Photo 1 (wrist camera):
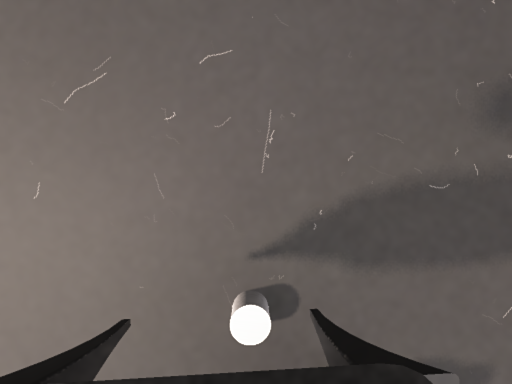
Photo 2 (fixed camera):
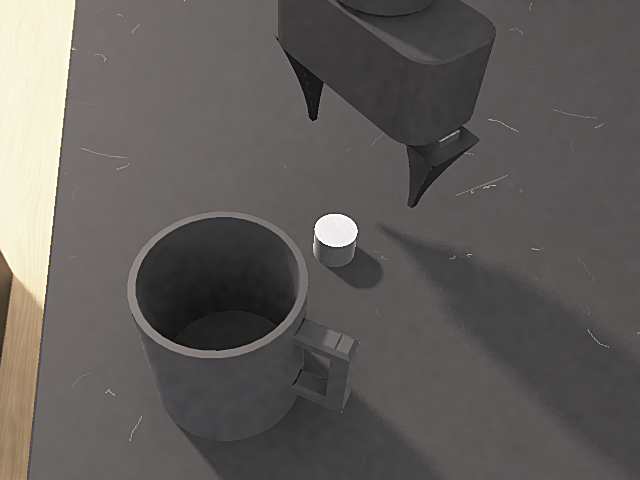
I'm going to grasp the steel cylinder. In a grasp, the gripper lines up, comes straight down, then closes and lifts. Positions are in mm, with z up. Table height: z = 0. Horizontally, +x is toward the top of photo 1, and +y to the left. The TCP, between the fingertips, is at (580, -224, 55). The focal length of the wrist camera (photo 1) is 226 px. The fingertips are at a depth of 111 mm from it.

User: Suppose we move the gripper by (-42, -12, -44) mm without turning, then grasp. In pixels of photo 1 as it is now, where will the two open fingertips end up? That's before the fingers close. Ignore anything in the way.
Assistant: (183, 342) and (309, 335)

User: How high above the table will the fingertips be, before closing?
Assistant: 11 mm

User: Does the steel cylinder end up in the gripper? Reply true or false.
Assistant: false

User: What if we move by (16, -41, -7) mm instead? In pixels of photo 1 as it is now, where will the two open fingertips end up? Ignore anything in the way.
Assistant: (216, 283) and (383, 275)

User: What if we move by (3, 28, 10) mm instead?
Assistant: (53, 329) and (252, 318)

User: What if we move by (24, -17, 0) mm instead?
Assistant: (164, 272) and (343, 263)
